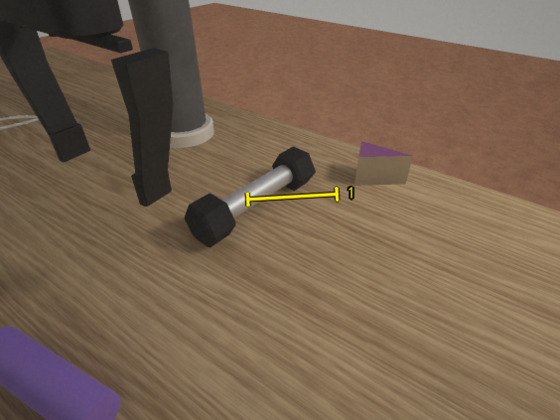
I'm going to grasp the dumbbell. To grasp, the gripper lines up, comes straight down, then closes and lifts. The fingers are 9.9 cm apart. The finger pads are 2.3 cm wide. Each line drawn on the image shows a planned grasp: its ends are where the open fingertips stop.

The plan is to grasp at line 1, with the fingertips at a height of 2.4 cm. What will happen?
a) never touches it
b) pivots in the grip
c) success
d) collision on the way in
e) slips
d
